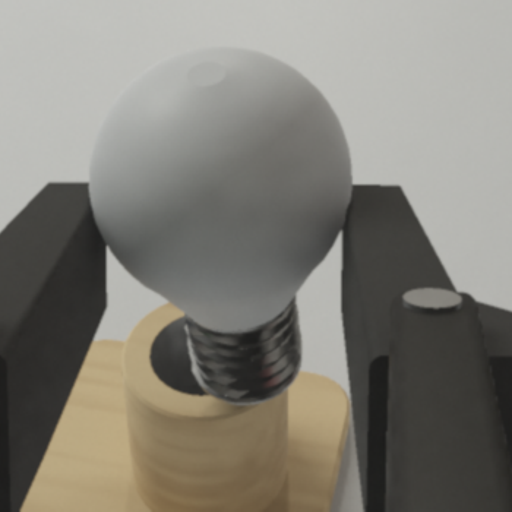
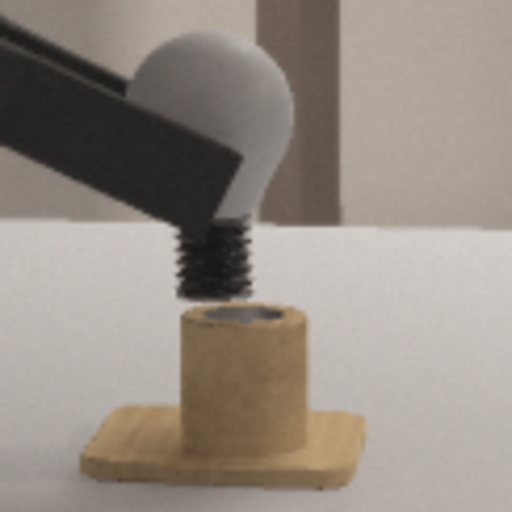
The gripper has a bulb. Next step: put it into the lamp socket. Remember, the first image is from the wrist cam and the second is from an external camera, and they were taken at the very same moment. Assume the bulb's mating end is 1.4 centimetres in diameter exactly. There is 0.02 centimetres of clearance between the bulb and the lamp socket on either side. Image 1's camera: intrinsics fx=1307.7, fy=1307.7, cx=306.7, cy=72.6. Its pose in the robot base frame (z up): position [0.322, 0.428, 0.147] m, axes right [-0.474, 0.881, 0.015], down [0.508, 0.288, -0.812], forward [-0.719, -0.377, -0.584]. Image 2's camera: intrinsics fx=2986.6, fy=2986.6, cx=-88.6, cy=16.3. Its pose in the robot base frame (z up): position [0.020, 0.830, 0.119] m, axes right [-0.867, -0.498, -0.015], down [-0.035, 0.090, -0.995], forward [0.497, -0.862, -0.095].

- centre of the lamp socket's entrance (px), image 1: (205, 352)
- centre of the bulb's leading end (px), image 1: (248, 363)
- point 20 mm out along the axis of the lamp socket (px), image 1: (200, 238)
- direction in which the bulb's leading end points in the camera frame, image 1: [0.07, 0.79, 0.60]
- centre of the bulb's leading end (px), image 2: (215, 297)
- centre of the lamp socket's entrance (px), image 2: (244, 313)
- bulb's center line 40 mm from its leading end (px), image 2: (206, 63)
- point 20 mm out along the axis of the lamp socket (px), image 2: (243, 199)
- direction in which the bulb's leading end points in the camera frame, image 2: [0.04, 1.00, 0.01]
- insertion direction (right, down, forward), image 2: [0.01, 1.00, 0.10]
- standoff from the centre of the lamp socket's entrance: 4.0 mm
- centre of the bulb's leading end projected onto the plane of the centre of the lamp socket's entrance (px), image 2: (215, 320)
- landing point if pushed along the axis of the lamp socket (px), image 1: (248, 385)
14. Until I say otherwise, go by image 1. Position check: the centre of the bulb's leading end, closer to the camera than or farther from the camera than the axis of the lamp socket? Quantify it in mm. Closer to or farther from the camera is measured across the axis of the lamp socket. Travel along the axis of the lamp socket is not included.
closer, 5.8 mm
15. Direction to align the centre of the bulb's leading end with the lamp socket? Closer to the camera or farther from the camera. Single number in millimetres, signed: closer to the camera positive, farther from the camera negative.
-5.8
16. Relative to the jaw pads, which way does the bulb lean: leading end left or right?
right
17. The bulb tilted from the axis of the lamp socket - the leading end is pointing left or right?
right
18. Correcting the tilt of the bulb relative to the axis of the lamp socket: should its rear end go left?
no
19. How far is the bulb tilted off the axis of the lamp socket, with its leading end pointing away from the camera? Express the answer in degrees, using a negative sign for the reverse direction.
1
